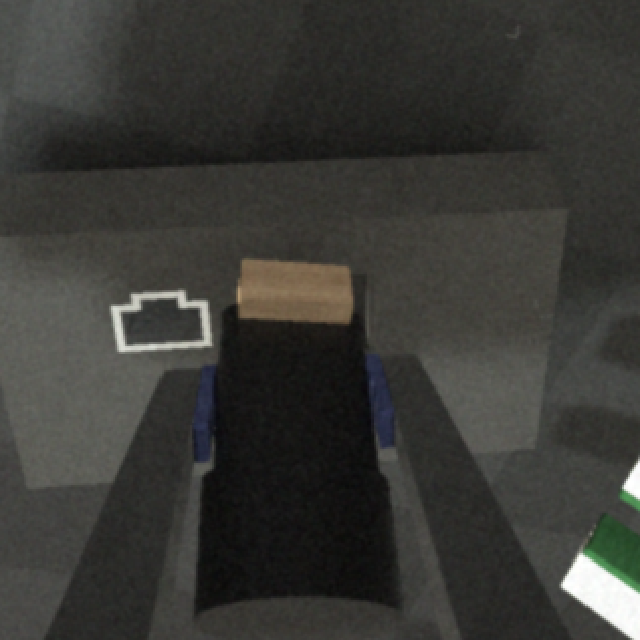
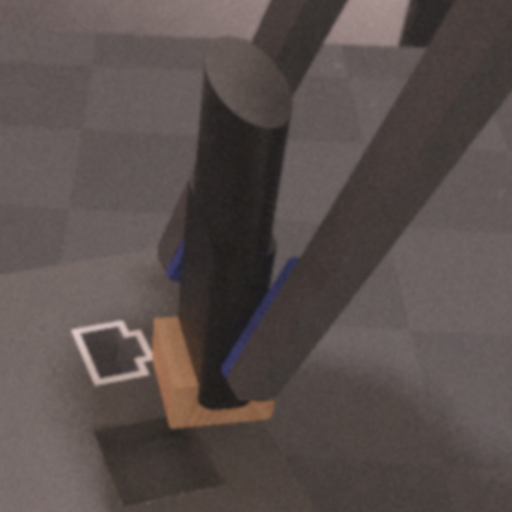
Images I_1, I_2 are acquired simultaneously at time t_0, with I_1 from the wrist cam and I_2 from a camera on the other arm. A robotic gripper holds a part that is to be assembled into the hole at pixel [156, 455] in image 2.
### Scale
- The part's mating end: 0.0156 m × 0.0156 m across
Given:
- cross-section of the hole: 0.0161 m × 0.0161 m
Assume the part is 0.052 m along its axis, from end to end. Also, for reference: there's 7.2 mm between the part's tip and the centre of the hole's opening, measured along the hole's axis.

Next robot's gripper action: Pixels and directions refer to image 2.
Roll the part 9.2 deg anticlockwise, as seen from its tail end. Move the part 6.9 mm to the left and 8.7 mm toward the viewer. Then guide it straight in.
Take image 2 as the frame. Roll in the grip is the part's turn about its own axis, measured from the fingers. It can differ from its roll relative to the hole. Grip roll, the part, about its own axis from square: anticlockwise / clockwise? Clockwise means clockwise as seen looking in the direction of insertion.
Clockwise
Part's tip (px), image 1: [289, 300]
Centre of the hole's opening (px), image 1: [320, 316]
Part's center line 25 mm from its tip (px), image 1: [294, 429]
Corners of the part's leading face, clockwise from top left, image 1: [244, 258], [346, 265], [331, 339], [234, 334]
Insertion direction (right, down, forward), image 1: [-0.12, -0.53, 0.84]
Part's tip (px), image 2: [209, 389]
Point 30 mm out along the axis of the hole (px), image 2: [171, 307]
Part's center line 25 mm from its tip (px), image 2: [224, 261]
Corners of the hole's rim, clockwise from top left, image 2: [93, 429], [186, 410], [223, 482], [124, 505]
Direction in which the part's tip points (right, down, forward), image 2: [0.01, 0.70, 0.71]
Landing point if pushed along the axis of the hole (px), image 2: [204, 421]
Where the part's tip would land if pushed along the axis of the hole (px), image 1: [288, 270]
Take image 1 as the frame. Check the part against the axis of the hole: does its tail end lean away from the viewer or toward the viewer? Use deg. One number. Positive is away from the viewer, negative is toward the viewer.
+1.0
